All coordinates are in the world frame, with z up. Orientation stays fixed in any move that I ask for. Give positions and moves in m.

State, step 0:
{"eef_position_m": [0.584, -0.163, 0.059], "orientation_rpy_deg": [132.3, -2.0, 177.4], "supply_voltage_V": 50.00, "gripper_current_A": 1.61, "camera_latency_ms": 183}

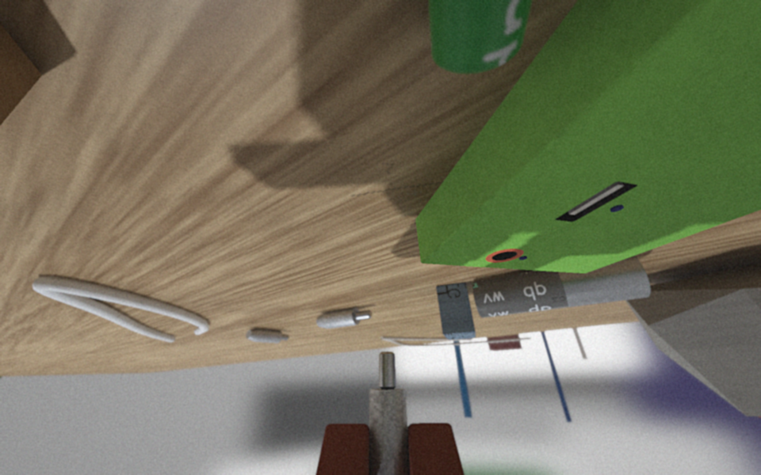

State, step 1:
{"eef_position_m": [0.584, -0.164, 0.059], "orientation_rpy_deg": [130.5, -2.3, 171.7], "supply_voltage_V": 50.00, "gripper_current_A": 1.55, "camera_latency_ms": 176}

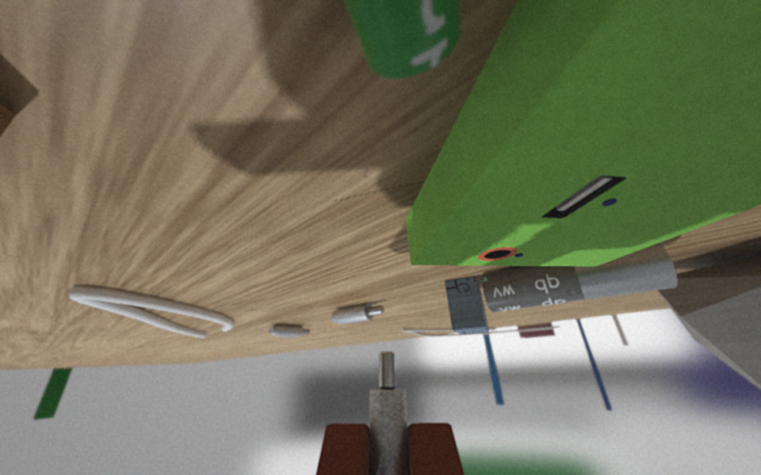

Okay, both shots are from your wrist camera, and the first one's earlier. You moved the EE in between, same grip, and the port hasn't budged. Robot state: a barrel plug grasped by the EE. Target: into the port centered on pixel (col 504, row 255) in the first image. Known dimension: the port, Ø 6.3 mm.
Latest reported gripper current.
1.55 A

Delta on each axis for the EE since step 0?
[0.000, -0.001, 0.000]
